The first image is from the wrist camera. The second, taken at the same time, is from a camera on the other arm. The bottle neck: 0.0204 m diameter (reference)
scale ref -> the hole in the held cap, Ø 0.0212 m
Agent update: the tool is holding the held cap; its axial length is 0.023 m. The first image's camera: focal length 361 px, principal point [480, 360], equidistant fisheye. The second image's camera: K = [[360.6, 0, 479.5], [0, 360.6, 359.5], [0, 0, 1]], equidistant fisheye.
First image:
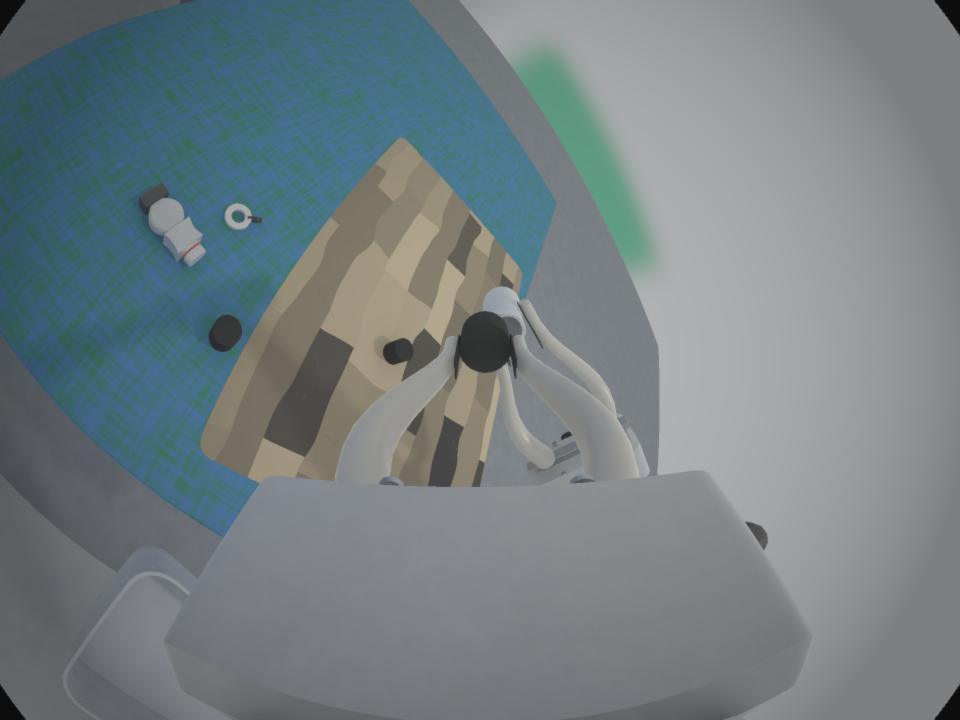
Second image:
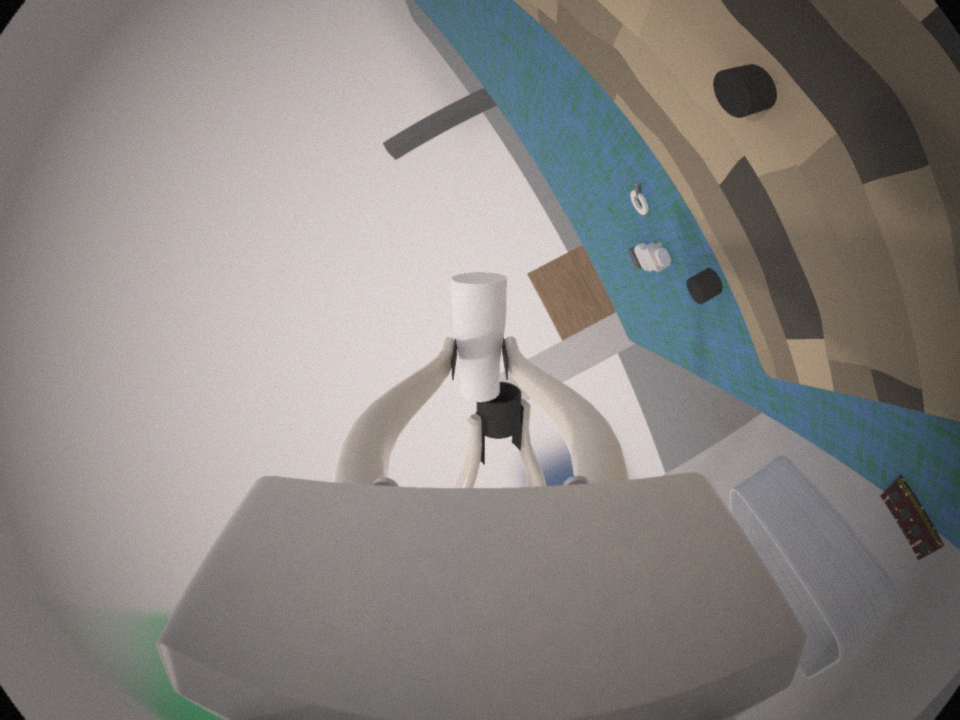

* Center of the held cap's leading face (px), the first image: [485, 333]
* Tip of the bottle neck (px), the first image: [506, 331]
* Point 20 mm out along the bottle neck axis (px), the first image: [509, 343]
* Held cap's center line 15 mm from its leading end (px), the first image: [485, 343]
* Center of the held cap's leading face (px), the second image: [498, 392]
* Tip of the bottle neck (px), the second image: [480, 391]
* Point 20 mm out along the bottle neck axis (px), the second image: [480, 422]
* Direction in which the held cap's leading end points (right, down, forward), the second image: [-0.01, -0.90, -0.43]
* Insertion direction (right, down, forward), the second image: [-0.01, -0.90, -0.43]
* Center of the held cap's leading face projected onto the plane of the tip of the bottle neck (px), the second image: [499, 386]
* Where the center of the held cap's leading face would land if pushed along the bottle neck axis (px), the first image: [485, 331]
